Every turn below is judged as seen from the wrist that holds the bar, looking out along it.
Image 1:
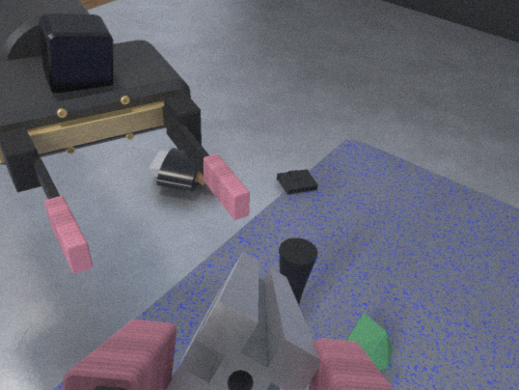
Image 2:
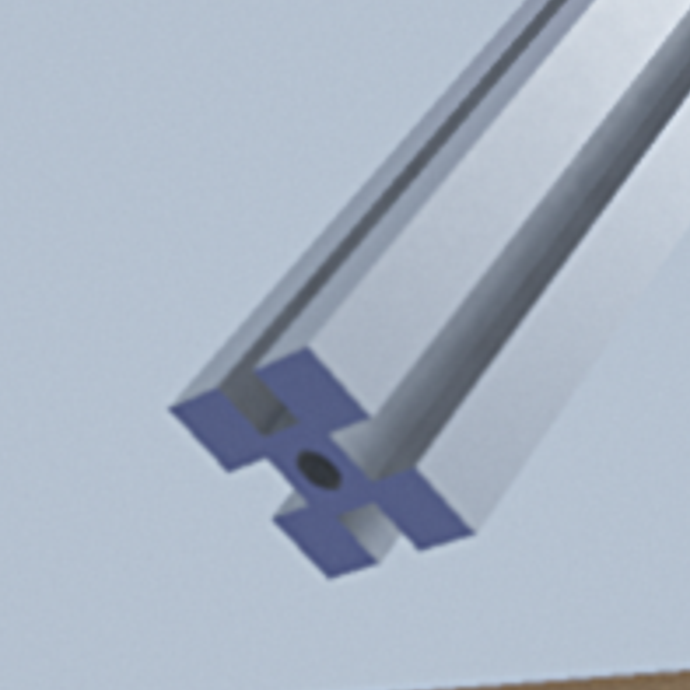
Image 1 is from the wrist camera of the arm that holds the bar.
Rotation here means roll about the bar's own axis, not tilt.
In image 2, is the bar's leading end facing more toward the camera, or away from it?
toward
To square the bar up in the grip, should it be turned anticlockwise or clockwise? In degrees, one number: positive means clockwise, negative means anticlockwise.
-24
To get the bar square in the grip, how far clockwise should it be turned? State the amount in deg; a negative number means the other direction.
-24
